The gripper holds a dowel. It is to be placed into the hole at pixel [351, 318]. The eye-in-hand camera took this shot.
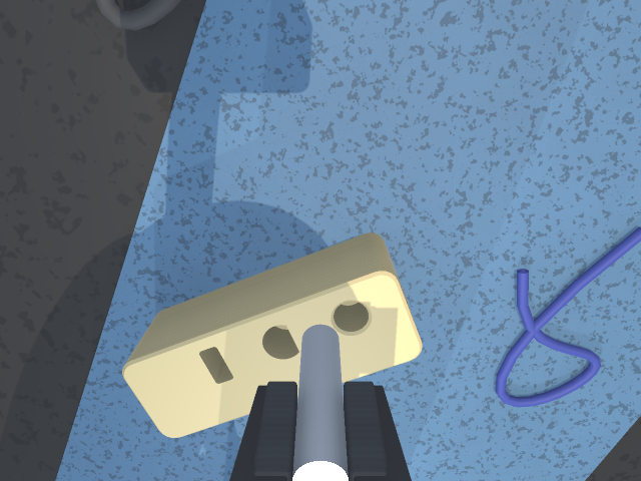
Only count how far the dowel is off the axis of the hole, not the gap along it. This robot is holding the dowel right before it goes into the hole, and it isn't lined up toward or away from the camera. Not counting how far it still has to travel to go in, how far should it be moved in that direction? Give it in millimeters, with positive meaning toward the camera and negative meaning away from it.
-2 mm
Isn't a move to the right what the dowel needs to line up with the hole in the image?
Yes
